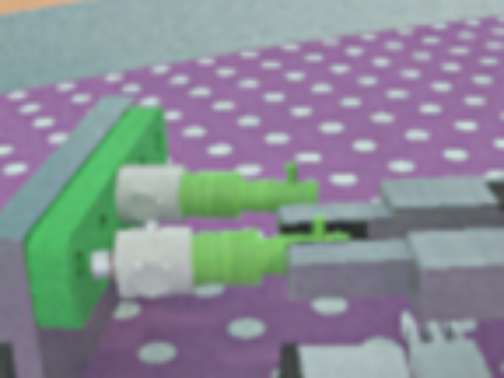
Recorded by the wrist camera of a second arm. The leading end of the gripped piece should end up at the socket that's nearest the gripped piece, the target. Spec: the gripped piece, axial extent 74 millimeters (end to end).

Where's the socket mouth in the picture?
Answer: (78, 263)
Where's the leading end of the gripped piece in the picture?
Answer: (94, 265)
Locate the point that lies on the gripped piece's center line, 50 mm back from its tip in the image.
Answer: (265, 256)
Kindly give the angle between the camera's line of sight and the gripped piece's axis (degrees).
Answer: 83°
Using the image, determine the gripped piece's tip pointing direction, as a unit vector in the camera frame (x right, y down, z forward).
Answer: [-1.00, 0.05, 0.06]
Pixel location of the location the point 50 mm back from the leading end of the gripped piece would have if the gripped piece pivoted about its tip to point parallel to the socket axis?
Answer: (264, 271)
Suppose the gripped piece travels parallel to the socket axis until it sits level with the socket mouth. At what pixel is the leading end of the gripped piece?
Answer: (74, 264)
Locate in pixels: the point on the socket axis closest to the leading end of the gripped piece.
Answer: (98, 264)
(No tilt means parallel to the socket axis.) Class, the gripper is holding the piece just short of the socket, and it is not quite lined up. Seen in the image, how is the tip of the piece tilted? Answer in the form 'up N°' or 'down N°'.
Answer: down 5°
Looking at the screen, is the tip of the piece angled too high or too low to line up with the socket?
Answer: Too low
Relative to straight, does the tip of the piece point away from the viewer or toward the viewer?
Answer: toward
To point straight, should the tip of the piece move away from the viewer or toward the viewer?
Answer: away
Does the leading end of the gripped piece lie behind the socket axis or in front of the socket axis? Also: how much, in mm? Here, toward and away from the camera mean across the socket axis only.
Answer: Hard to tell from this view: probably between 13.0 mm in front and 2.0 mm behind. A closer look or another angle would help.
